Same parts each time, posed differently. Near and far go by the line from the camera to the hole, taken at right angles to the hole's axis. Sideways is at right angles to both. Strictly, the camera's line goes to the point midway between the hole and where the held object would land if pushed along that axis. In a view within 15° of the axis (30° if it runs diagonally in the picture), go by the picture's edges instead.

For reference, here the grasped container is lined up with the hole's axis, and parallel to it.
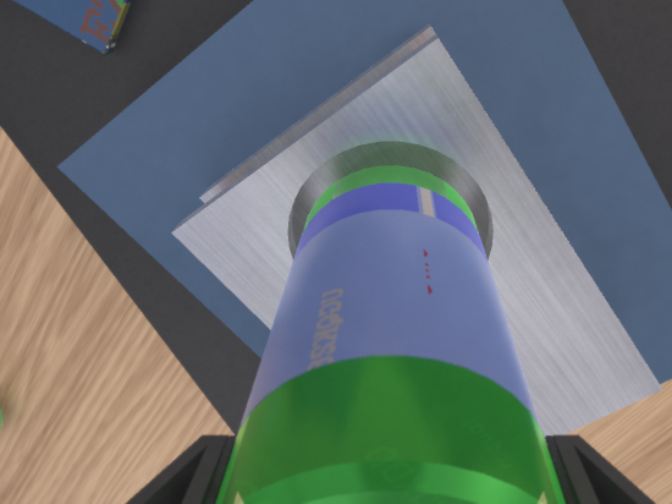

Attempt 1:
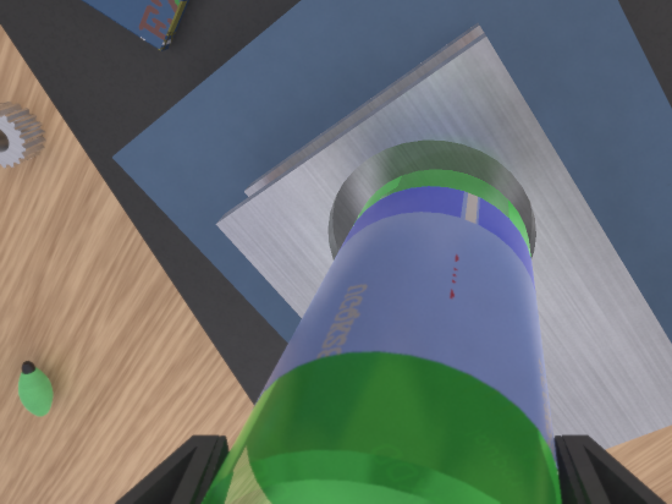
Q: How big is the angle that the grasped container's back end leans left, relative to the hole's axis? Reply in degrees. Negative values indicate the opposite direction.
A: 5.2
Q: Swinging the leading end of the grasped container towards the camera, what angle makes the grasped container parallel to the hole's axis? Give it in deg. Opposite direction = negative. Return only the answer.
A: 0.5
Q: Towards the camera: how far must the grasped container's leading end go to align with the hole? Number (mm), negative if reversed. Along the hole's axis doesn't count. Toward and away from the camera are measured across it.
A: 1.6

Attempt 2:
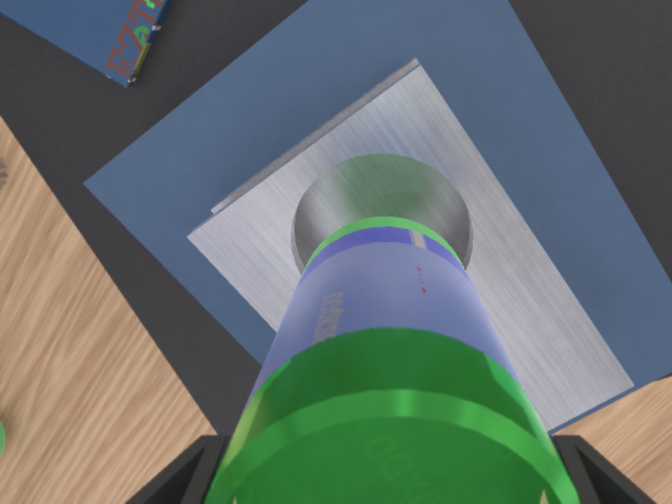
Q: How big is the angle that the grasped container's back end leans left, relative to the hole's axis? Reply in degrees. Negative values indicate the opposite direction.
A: -0.7
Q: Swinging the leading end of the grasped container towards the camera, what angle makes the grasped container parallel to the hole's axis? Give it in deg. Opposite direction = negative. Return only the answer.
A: 8.5
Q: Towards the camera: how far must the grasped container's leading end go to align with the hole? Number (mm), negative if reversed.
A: 8.0

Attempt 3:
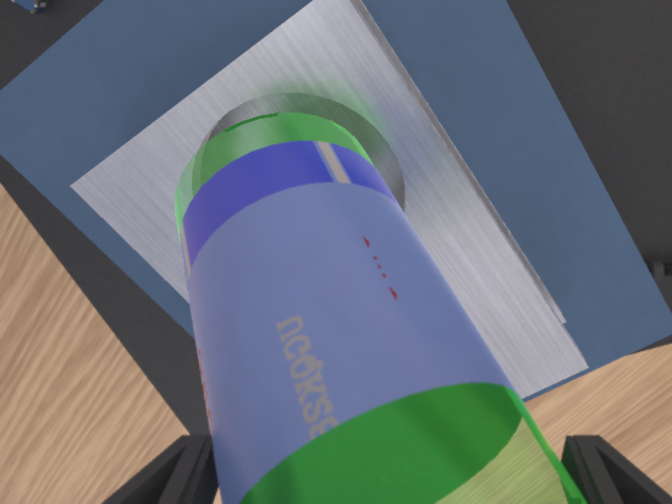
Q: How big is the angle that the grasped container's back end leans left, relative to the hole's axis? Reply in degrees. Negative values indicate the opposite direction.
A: -27.4
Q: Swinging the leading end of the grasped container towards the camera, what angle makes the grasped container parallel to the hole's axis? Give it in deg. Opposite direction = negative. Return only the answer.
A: -5.4
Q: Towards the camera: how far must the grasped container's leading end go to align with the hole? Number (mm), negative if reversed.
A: -3.9

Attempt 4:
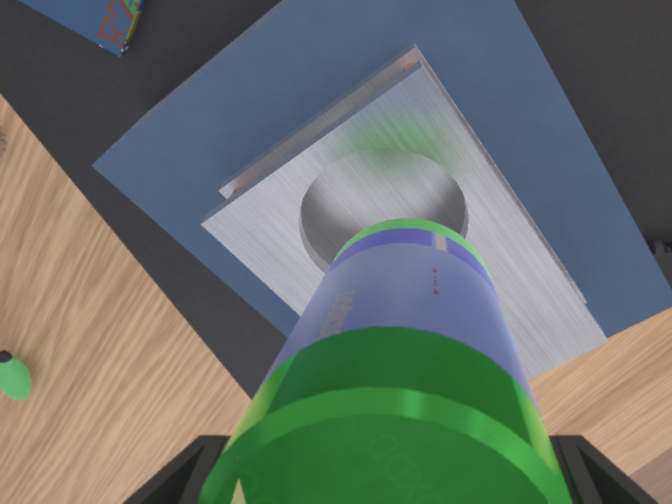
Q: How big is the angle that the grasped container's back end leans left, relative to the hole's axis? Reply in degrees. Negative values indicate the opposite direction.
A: 4.6
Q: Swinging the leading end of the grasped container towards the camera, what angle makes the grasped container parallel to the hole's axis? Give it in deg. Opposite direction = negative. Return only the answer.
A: 18.8
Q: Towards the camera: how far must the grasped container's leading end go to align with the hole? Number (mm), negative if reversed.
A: 3.2
